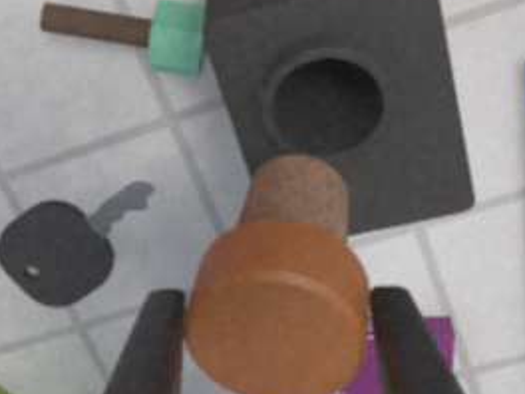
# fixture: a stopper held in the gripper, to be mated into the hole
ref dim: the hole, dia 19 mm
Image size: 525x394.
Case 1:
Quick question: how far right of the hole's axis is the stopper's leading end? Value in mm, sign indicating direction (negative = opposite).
-6.4
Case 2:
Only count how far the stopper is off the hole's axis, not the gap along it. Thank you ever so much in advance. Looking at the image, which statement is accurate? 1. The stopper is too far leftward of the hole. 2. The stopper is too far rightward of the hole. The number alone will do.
1
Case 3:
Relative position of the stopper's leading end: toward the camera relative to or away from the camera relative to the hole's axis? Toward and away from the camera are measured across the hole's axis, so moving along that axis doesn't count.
Away
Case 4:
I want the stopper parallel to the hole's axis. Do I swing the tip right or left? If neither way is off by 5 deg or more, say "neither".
Left
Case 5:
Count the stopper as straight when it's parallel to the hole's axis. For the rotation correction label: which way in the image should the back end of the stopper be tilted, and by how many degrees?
Right, 8°
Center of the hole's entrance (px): [327, 108]
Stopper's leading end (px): [298, 196]
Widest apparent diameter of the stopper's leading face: 99 px
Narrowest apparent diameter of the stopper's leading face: 80 px
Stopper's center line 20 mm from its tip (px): [285, 273]
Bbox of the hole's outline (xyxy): [271, 58, 383, 154]
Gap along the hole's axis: 9.1 mm
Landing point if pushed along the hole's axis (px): [295, 166]
